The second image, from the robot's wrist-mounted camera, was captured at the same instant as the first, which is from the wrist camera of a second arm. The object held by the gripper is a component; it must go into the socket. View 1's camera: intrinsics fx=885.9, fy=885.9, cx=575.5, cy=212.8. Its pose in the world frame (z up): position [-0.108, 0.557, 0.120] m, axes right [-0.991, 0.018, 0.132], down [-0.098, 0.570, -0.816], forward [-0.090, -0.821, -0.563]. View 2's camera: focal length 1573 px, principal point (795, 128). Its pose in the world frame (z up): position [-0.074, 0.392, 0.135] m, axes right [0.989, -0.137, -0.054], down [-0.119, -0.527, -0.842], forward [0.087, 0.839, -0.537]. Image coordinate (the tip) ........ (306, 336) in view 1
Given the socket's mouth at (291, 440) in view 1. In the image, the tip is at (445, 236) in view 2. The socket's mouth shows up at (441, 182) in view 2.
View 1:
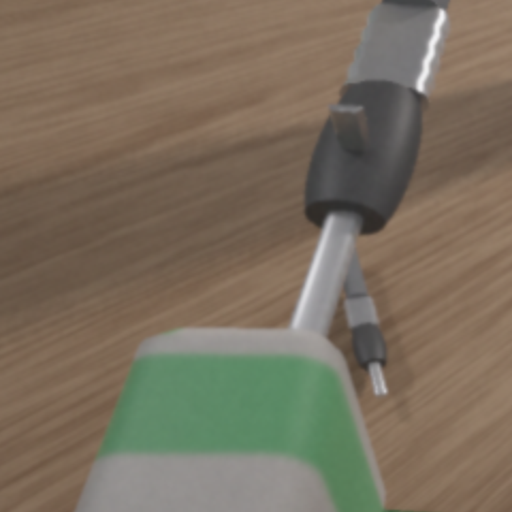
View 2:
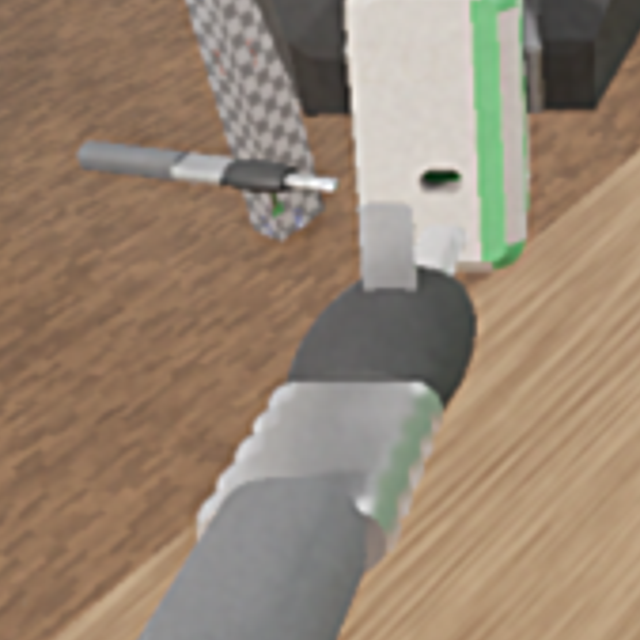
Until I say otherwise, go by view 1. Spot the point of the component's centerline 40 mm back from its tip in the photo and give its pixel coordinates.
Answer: (399, 51)
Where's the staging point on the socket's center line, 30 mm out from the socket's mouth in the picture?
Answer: (350, 182)
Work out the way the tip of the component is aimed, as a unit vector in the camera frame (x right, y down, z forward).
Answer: [-0.09, 0.77, -0.63]
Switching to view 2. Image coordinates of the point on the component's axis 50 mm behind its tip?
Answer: (273, 577)
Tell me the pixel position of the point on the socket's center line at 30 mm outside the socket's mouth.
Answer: (409, 336)
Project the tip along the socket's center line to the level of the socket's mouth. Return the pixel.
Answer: (454, 188)
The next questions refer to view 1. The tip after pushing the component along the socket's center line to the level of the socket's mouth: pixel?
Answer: (280, 444)
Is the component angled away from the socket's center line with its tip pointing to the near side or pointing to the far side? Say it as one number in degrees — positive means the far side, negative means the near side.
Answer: 5
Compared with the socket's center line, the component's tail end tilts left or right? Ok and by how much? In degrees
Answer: right, 4°
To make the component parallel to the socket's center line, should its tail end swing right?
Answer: no
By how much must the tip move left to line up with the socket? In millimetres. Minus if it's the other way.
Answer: -1
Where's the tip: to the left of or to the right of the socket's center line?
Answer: left
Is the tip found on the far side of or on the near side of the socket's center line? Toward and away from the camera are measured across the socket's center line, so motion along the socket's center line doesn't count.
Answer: far side
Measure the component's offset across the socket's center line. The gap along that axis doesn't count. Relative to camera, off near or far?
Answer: Far
